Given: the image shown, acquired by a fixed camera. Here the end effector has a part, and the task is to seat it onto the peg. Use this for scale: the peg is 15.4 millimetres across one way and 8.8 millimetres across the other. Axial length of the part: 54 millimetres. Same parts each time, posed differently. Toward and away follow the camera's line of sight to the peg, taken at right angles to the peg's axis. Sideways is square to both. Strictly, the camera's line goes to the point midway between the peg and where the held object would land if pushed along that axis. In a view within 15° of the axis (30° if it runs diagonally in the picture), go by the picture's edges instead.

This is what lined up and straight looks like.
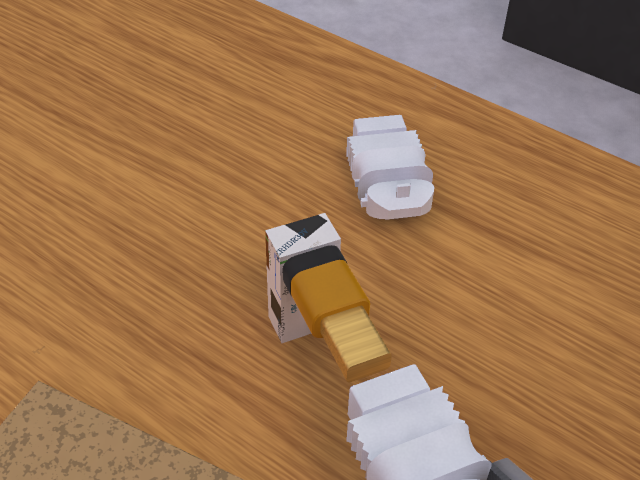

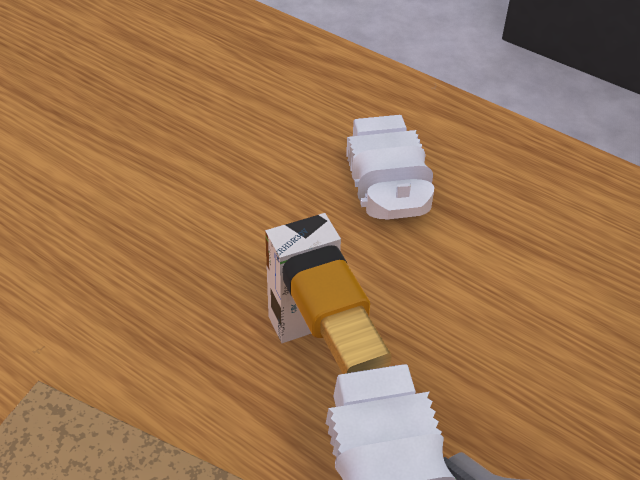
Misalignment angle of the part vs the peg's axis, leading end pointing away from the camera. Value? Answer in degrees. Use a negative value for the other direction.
-4.3
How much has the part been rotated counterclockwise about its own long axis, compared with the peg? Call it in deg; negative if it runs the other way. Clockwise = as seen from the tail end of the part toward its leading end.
-0.5
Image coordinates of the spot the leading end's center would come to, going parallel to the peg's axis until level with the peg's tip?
[365, 372]

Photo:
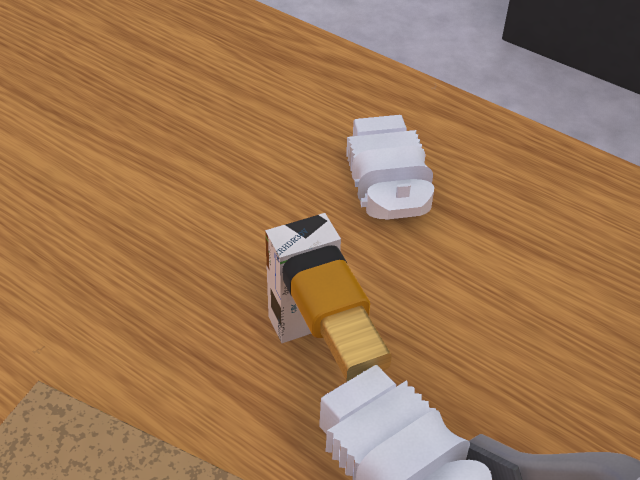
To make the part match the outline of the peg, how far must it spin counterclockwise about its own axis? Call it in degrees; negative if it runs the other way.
2.3
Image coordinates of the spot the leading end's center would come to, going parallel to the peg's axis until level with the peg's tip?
[343, 387]

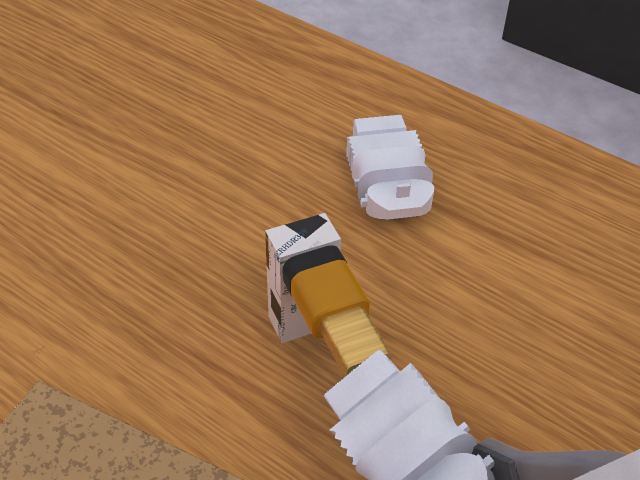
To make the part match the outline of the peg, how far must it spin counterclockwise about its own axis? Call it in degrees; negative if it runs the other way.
-27.2
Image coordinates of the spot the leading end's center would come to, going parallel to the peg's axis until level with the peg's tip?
[355, 372]

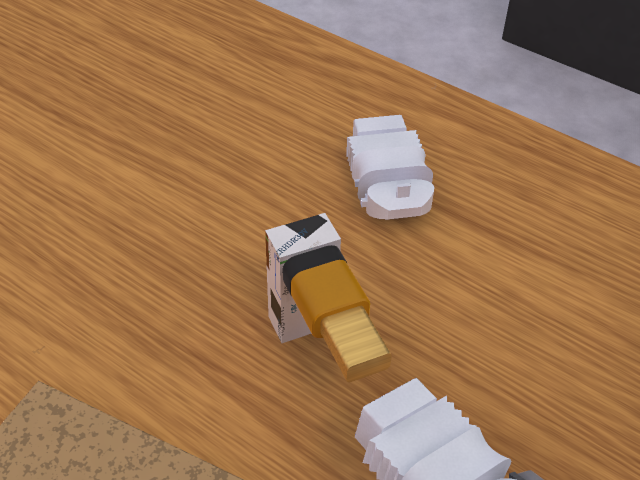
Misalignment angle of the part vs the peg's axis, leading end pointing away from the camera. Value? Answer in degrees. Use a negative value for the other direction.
-4.6
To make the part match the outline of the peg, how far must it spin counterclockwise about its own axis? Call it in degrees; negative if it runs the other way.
8.9
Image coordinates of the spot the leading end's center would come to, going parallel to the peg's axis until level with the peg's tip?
[368, 377]

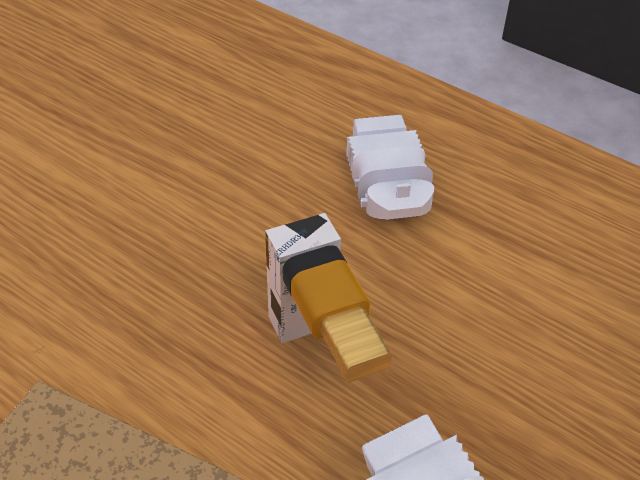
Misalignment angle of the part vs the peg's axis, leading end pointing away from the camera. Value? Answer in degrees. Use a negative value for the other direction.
0.0
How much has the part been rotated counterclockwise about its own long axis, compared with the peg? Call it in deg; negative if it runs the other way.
11.7
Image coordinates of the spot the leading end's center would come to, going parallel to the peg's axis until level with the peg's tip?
[366, 385]

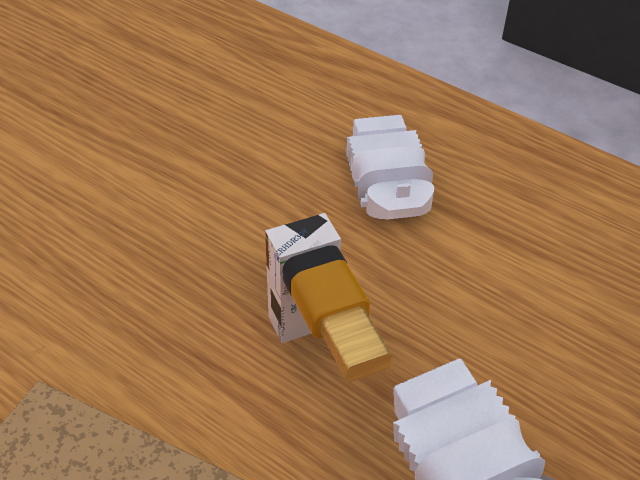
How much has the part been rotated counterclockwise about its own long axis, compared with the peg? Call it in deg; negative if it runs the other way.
6.7
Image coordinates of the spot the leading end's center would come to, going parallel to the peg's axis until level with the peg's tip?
[400, 341]

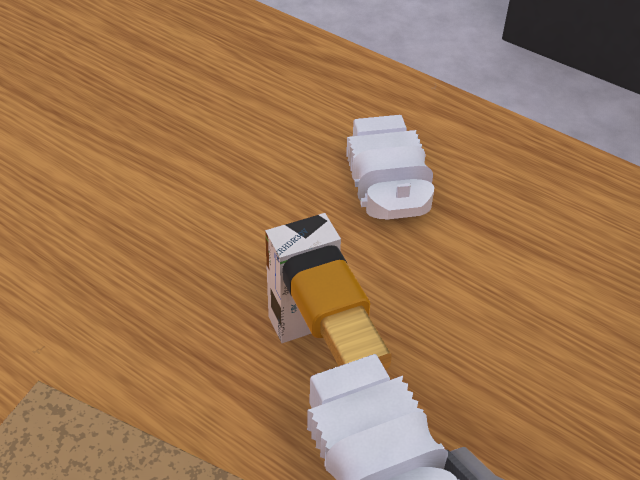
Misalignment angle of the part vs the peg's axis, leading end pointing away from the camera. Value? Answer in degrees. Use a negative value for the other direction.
-0.5
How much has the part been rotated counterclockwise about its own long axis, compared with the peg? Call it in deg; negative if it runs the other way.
0.0
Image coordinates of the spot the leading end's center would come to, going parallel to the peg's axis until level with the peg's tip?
[342, 378]
